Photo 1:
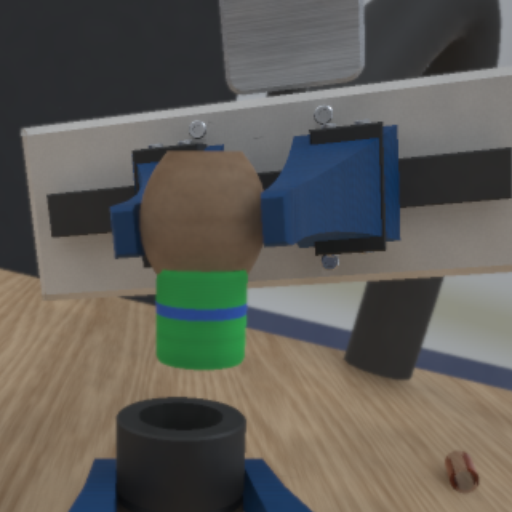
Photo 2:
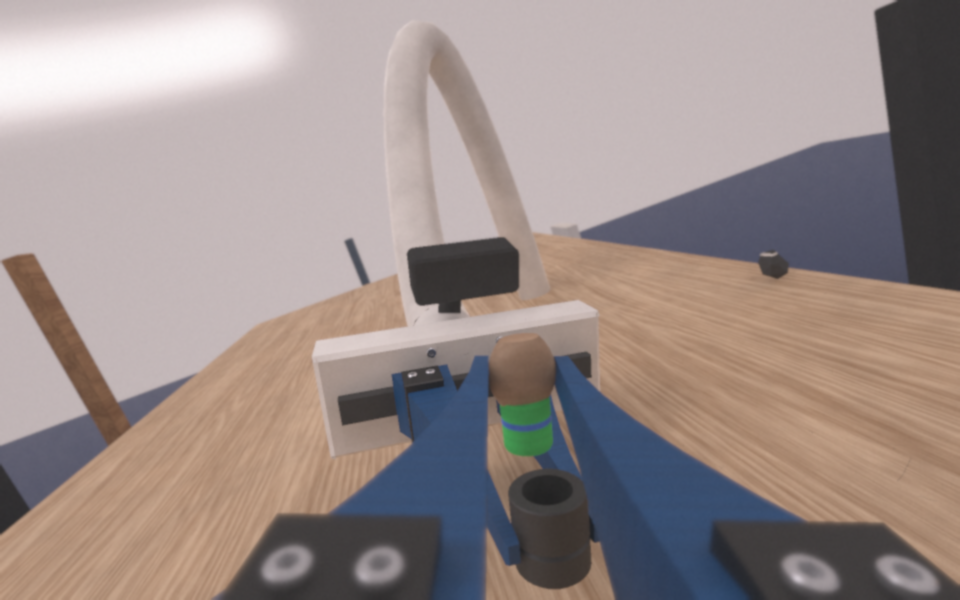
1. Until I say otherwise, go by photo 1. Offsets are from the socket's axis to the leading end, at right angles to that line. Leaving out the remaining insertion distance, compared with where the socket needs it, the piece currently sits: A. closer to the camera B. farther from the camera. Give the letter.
A
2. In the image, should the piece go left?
Yes
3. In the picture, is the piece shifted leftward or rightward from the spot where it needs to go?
It's shifted rightward.
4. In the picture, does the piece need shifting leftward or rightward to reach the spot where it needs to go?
It needs shifting leftward.
